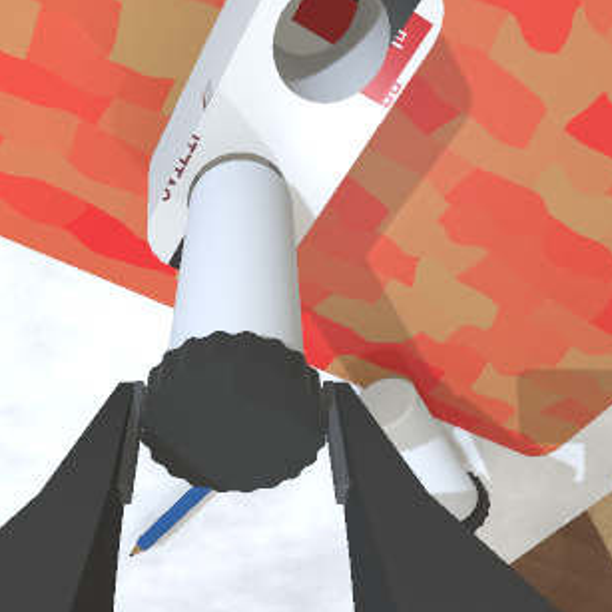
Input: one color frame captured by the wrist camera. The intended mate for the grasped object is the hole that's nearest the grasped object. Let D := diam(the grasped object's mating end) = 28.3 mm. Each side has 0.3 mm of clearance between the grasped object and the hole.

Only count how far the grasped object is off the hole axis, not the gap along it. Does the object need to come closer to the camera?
No.
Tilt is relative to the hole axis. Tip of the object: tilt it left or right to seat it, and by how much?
Left by 5°
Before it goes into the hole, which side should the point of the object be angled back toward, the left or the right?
It should be angled back toward the left.
